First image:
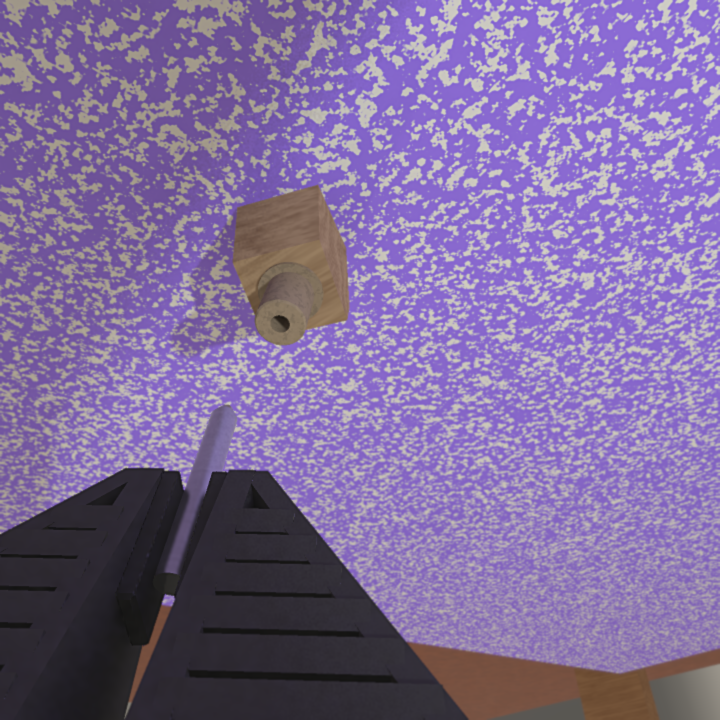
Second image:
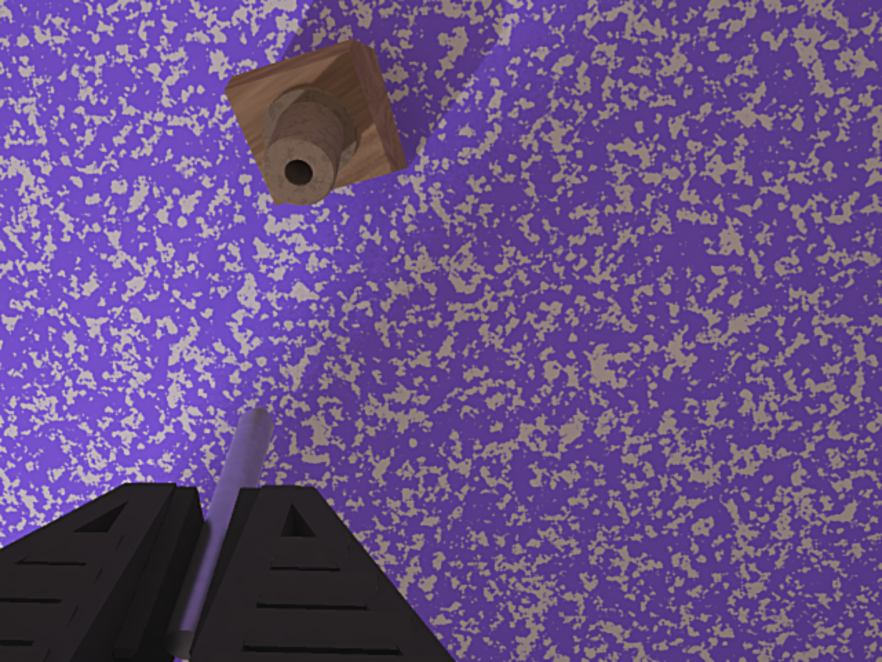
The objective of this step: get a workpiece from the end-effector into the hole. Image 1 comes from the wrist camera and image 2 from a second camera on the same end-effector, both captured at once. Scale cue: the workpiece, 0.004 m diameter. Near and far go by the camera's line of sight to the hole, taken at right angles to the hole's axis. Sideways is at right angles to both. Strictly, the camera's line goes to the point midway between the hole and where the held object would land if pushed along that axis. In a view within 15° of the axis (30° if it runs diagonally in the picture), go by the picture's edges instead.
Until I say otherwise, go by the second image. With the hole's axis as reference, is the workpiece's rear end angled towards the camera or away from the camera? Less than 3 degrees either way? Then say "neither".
neither

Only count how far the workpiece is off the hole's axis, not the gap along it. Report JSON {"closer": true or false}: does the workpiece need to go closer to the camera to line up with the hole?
{"closer": true}

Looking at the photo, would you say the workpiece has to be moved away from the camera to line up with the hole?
No

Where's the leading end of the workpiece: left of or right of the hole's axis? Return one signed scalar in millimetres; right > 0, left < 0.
3.2

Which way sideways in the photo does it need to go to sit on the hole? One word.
left

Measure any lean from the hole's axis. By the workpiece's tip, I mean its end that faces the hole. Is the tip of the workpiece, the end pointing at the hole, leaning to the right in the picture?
Yes

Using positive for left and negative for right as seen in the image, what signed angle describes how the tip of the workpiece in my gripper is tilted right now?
-2.3°

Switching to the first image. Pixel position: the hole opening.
(280, 323)

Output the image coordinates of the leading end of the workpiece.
(227, 408)

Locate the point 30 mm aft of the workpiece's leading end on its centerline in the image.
(175, 568)

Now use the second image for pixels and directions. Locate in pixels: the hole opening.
(298, 172)

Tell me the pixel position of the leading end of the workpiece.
(260, 411)

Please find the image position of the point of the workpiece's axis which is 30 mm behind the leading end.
(193, 624)

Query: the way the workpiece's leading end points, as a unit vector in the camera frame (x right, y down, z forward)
[0.03, -0.55, 0.83]

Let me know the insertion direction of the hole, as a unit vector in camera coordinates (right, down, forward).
[0.00, -0.57, 0.82]

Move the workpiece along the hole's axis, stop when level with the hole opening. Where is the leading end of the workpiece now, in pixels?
(305, 229)

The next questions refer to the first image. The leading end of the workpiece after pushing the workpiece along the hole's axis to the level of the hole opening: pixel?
(276, 283)

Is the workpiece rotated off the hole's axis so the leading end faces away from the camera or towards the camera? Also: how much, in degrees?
Towards, 0.8 degrees
